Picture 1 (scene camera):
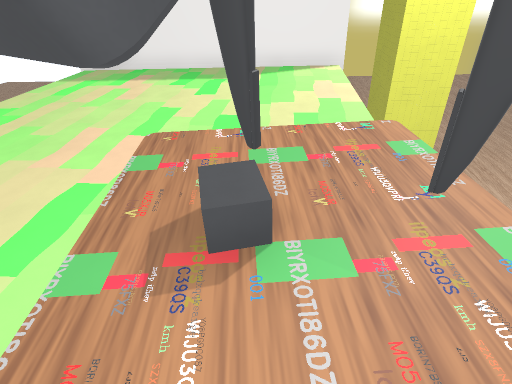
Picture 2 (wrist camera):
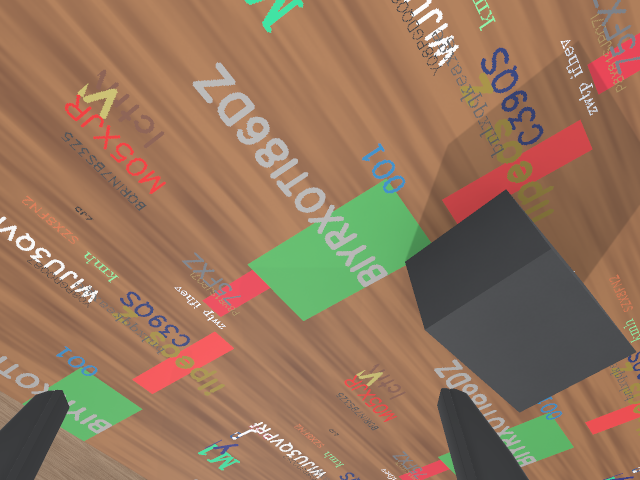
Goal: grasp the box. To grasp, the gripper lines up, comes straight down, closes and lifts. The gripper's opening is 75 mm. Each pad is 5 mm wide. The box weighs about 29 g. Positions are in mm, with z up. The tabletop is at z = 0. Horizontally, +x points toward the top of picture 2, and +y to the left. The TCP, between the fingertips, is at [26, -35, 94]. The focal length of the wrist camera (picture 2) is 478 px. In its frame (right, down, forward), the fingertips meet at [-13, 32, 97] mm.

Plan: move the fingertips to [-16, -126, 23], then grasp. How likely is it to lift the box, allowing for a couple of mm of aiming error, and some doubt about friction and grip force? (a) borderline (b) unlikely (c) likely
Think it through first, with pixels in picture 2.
Open fingertips: [420, 309] and [617, 309]
Their height above the table: 23 mm
Way in: clear.
The fingers overlap it by 16 mm from their tips.
Width at the pads: 65 mm
Once gripped, the pads press on it about 30° from head-on.
Weight: about 29 g
Center of mass: [512, 303], 1 mm horizontally from the middle of where it's gripped
The pads can hold that.
Answer: c
